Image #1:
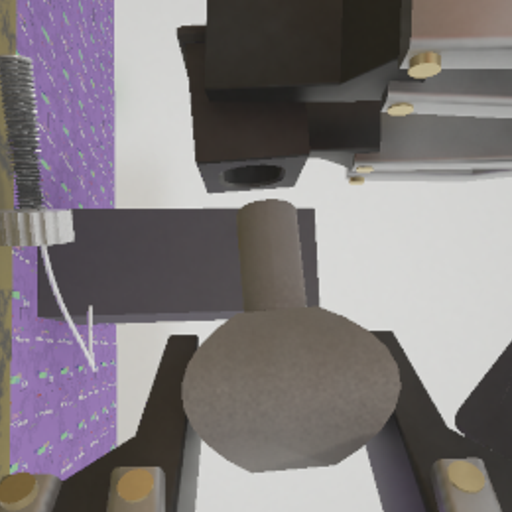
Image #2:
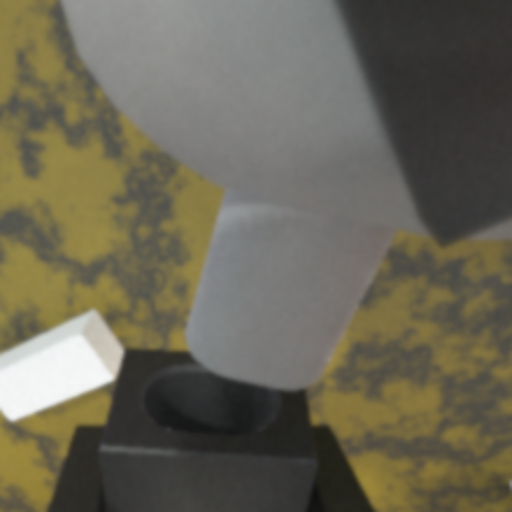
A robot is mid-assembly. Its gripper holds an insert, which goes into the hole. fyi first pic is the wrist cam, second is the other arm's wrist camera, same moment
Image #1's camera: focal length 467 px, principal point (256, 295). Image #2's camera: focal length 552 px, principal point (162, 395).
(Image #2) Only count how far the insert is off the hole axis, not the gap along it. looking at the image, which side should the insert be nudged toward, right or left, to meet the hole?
left
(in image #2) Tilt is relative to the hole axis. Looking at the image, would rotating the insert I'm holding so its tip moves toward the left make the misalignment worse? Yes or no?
Yes
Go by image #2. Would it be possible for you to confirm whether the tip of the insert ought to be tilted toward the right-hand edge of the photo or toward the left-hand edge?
It ought to be tilted toward the right-hand edge.
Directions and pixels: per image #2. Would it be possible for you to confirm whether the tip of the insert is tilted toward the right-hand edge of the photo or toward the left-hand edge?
It is tilted toward the left-hand edge.
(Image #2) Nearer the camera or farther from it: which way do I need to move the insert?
Farther from it.
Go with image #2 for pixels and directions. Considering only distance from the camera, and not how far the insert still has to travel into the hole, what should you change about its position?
Move it farther from the camera
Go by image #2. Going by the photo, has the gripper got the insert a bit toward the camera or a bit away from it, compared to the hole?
A bit toward the camera, 1.8 mm.
